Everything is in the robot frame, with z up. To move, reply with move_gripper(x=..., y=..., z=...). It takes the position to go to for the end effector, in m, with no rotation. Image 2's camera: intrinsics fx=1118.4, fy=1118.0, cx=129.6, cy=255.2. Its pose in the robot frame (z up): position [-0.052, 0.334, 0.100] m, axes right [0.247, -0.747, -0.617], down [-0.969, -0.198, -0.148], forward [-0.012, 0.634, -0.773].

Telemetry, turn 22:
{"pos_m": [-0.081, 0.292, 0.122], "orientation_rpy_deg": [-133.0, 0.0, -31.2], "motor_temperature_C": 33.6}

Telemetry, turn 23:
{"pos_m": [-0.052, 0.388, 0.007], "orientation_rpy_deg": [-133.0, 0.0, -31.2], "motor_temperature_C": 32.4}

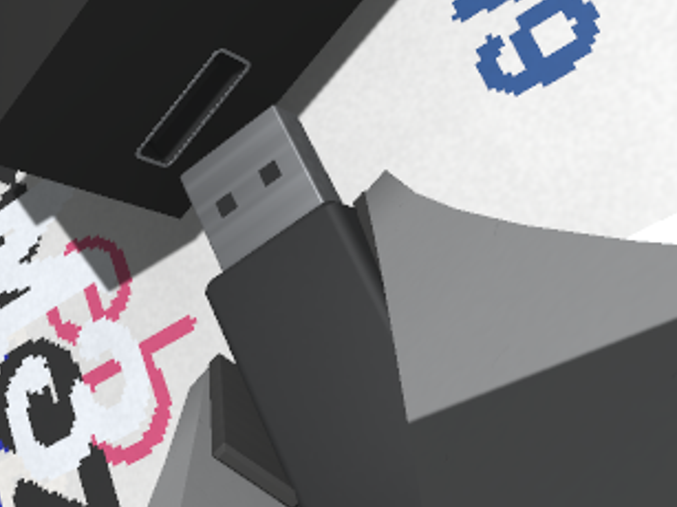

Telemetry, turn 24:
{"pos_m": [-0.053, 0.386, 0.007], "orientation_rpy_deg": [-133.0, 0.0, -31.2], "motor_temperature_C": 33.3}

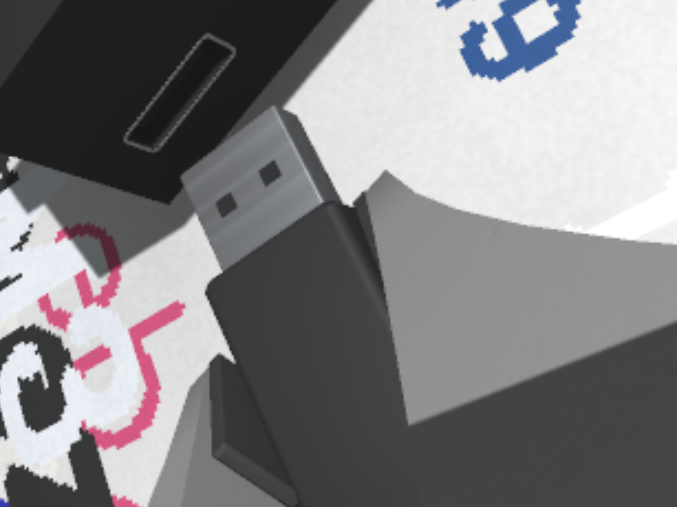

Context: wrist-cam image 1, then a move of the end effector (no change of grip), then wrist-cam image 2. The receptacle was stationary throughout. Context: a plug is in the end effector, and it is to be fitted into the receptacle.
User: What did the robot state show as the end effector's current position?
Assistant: [-0.053, 0.386, 0.007]
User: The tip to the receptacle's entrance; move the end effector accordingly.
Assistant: move_gripper(x=-0.050, y=0.391, z=0.011)
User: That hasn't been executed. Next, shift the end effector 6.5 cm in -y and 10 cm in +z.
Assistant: move_gripper(x=-0.053, y=0.321, z=0.107)
